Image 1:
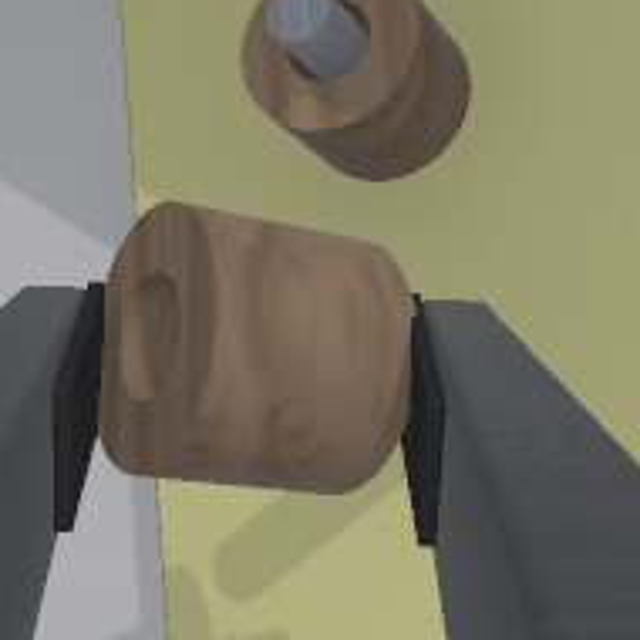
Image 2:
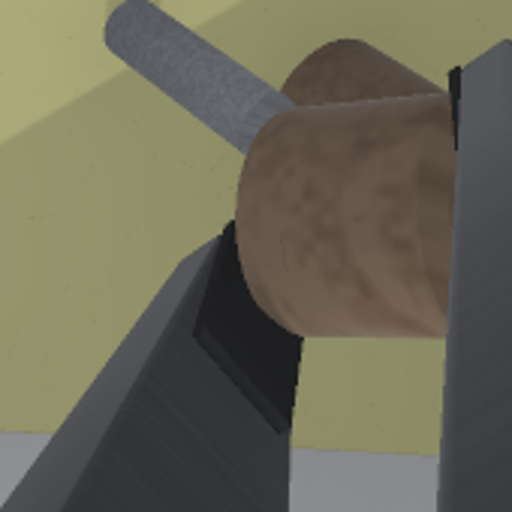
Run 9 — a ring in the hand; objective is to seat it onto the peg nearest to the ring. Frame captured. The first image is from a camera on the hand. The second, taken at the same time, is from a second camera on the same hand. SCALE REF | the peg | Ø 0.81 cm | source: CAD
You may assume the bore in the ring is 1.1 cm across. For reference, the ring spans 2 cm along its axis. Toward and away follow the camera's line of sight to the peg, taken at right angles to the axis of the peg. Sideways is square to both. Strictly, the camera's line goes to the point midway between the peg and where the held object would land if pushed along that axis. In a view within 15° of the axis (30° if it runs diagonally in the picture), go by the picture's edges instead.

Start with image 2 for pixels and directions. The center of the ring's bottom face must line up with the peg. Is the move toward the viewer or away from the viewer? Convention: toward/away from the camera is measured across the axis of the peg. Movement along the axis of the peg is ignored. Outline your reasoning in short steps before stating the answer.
Image 2: leading end at (301, 220), peg at (267, 127)
Image 1: leading end at (343, 365), peg at (345, 364)
Let g be the gap along the axis, d the offset away from image 2's camera, and s the offset downward in image 2
s ≈ 5.7 mm
In image 2 it looks 8.5 mm out along the axis: 0.75 g + 0.66 d - 0.02 s = 8.5
In image 1 it looks 0.2 mm across the axis (down is positive): -0.91 d - 0.41 s = 0.2
Solving: g = 13.9 mm, d = -2.8 mm
So: Away
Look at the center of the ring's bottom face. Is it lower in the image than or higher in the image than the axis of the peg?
Lower
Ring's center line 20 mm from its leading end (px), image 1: (149, 335)
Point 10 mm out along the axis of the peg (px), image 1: (305, 344)
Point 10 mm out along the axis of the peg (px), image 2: (323, 168)
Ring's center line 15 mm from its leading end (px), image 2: (429, 214)
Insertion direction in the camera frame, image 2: [-0.65, -0.37, 0.66]
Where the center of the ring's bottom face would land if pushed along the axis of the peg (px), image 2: (223, 158)
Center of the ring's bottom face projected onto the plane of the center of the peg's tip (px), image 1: (396, 392)
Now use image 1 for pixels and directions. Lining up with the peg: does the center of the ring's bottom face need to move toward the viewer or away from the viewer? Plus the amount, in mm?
Away, 6.4 mm
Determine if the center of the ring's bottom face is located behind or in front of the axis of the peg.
In front
